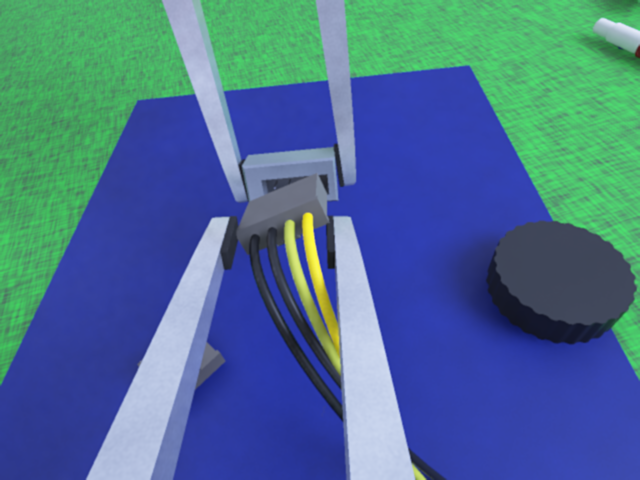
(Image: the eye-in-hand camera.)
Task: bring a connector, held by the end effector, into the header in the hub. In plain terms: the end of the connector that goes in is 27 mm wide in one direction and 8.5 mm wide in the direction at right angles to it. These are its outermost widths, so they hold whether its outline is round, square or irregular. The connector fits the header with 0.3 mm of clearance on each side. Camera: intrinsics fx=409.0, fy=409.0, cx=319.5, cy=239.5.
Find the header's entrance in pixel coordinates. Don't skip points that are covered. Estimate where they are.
(295, 187)
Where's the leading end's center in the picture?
(287, 197)
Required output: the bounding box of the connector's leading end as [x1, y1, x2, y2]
[249, 172, 326, 220]
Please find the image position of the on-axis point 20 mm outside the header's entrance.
(291, 206)
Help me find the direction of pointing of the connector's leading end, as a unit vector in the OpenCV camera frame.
[0.01, -0.48, 0.88]
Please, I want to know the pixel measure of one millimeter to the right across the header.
2.4
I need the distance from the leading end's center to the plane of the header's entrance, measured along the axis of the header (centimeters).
2.38 cm
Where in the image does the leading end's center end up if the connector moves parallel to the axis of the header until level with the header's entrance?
(292, 174)
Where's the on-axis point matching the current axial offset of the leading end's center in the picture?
(291, 211)
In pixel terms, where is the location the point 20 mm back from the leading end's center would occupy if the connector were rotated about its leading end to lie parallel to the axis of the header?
(282, 221)
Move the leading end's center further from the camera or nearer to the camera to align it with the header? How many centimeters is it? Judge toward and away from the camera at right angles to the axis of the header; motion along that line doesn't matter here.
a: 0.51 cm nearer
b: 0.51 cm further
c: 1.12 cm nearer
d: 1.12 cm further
b
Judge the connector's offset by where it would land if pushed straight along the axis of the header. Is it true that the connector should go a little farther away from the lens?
Yes
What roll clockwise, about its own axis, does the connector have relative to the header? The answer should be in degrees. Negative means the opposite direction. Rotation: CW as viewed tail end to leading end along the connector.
-18
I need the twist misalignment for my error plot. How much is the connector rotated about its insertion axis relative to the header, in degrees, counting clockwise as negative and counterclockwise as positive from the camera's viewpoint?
18°
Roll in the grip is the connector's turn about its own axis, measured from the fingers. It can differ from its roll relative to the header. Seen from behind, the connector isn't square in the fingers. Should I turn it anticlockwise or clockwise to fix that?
clockwise
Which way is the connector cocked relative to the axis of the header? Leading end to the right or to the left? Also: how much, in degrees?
0 degrees
